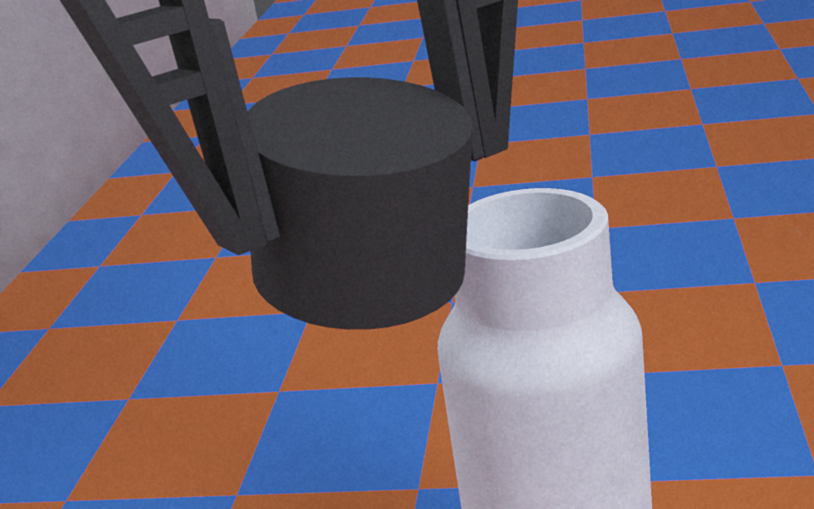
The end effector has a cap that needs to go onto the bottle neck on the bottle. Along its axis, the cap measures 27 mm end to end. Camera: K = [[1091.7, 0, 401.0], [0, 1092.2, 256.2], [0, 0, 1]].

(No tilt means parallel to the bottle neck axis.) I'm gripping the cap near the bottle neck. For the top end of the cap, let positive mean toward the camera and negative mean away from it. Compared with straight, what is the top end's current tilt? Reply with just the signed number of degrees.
6
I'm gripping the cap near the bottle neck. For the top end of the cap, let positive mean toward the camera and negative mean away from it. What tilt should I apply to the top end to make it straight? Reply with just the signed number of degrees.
-6
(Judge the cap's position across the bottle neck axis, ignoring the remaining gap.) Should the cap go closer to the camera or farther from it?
Farther
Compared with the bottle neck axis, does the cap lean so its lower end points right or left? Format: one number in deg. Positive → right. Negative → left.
-9
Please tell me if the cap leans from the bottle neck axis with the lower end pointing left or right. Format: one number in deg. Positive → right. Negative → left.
-9
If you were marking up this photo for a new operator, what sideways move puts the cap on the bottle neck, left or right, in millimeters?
Right, 30.2 mm
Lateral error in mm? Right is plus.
-30.2 mm
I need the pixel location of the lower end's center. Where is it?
(358, 268)
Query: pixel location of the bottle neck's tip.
(525, 219)
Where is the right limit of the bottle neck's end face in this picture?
(603, 208)
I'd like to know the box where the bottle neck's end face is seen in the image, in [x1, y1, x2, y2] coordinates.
[449, 188, 604, 255]
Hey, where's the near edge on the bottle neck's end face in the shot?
(536, 253)
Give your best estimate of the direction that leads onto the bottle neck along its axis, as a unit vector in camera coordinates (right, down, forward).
[0.15, 0.89, 0.43]
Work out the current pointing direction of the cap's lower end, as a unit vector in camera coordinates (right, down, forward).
[-0.01, 0.85, 0.53]
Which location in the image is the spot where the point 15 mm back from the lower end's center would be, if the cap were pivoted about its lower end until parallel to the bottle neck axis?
(343, 186)
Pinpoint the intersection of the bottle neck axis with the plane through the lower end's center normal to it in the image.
(523, 202)
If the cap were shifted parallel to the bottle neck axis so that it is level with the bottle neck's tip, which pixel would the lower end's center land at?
(362, 286)
